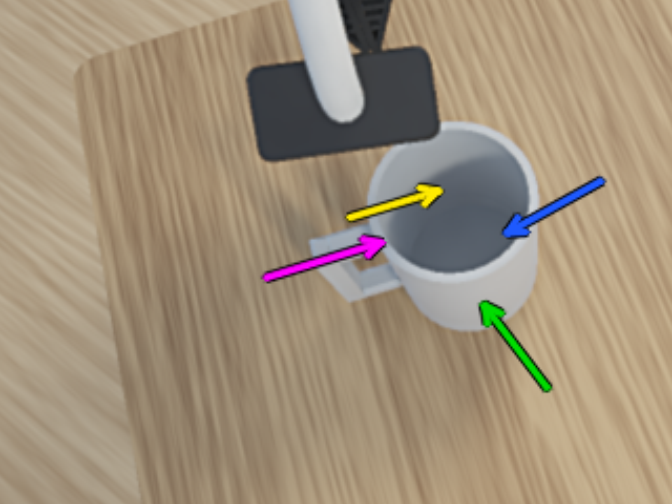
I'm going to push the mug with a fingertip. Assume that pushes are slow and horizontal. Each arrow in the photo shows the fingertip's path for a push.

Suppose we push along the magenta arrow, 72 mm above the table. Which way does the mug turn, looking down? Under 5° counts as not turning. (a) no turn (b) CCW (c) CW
a
